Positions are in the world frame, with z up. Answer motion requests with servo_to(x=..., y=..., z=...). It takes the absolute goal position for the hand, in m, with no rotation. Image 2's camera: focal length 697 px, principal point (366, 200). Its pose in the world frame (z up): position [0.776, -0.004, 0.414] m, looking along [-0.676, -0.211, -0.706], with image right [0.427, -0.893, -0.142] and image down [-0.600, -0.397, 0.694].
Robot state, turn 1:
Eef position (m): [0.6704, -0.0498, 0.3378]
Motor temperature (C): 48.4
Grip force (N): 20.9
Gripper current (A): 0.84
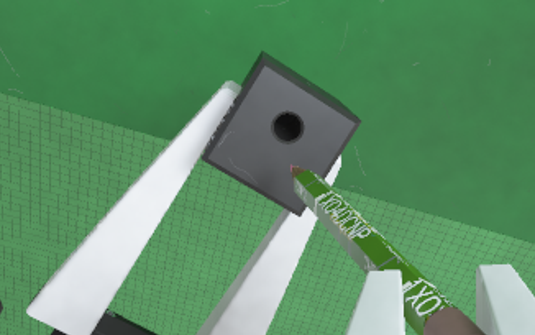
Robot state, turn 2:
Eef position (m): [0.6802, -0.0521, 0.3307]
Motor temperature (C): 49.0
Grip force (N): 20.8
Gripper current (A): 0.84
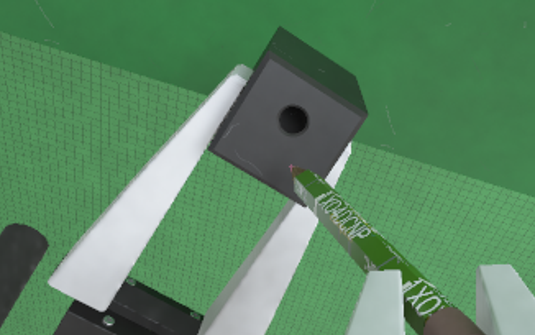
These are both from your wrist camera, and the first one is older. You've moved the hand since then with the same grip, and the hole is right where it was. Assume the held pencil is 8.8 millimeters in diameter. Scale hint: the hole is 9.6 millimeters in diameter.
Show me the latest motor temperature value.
49.0 C
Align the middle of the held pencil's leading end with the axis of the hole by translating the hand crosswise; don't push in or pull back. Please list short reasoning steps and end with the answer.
Now at [0.6802, -0.0521, 0.3307]
Move by [0.0072, 0.0038, -0.0037]
x: 0.6802 + 0.0072 = 0.6874
y: -0.0521 + 0.0038 = -0.0483
z: 0.3307 - 0.0037 = 0.3270
So: servo_to(x=0.6874, y=-0.0483, z=0.3270)
